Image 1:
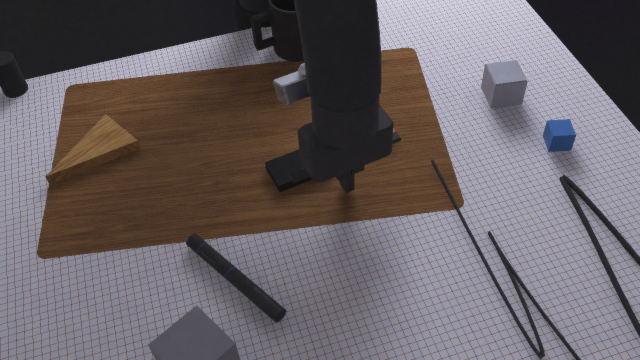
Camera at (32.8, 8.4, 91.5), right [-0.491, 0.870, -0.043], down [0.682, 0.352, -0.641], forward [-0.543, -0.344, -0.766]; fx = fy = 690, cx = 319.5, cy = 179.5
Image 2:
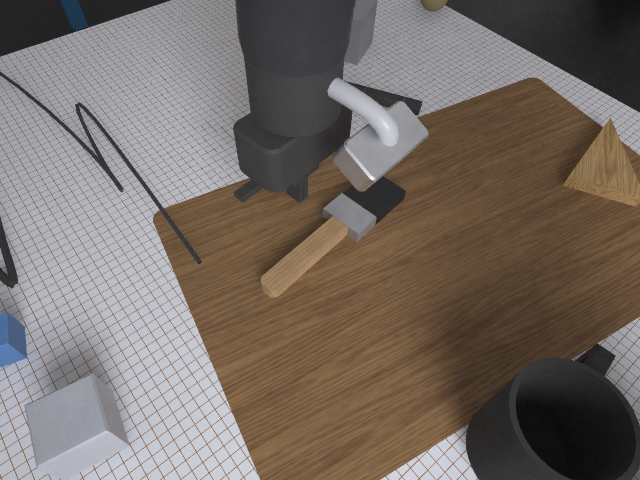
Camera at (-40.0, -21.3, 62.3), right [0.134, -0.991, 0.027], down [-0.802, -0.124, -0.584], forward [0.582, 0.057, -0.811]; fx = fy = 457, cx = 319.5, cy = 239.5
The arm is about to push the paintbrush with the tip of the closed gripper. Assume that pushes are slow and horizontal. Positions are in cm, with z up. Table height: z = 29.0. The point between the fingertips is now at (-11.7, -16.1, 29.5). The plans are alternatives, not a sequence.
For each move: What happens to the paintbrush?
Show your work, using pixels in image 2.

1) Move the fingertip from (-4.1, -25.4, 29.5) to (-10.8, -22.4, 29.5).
Center of mass: (342, 223)
Path: (397, 152) to (363, 197)
The line of the push goes through the center of mass.
That leaves almost no lever to turn it.
Answer: It slides along with almost no turn.

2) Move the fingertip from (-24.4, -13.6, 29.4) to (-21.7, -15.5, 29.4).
Center of mass: (342, 223)
Path: (239, 312) to (270, 286)
Looking along the push, its line passes 0.1 cm left of the center of mass.
That leaves almost no lever to turn it.
Answer: It slides along with almost no turn.
